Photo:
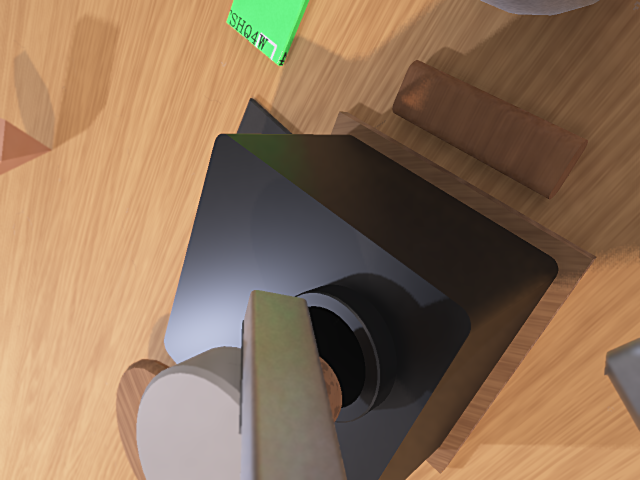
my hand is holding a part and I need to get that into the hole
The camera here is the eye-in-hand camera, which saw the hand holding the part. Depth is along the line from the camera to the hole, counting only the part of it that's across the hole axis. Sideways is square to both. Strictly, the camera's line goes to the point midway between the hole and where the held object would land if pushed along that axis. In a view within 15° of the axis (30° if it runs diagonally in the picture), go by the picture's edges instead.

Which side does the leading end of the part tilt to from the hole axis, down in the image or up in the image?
up
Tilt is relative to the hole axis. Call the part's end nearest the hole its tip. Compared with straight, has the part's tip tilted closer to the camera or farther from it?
Farther from the camera.
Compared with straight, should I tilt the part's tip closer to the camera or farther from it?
Closer to the camera.
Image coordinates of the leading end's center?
x=305, y=389
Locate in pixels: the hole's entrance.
x=322, y=357
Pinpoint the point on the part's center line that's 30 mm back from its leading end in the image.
x=211, y=457
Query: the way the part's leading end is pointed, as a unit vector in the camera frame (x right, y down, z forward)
[0.53, -0.14, 0.84]
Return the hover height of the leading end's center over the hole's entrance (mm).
8.2 mm
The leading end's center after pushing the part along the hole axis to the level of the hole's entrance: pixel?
x=329, y=376
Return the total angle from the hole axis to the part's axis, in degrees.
9 degrees
